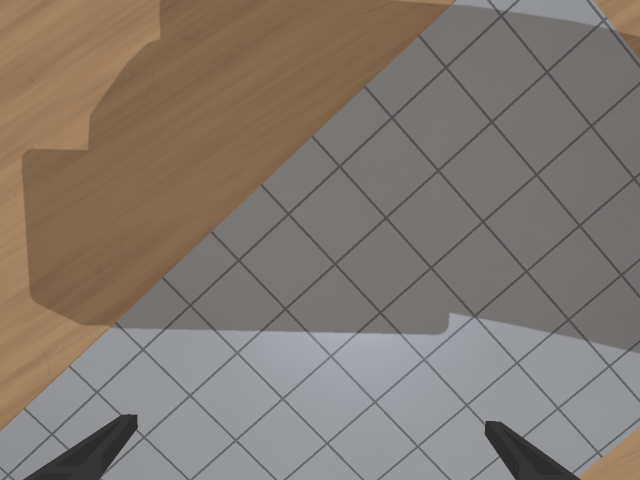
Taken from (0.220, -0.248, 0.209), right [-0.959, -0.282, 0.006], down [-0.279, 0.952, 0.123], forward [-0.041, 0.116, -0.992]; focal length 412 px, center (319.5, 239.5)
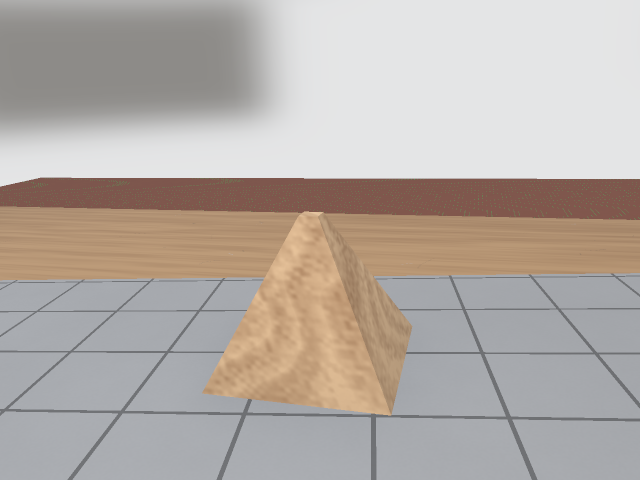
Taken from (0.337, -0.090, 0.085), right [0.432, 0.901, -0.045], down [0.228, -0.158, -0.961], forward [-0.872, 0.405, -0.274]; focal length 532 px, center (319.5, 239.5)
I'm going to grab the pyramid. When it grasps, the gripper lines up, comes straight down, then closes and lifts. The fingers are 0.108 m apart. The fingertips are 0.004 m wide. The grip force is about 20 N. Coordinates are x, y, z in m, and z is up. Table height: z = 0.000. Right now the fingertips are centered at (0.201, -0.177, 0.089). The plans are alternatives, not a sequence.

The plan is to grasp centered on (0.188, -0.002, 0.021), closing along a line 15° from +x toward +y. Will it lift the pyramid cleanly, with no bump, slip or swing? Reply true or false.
false

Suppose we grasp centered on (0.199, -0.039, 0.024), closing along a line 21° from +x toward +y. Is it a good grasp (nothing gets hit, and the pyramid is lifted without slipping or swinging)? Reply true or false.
false
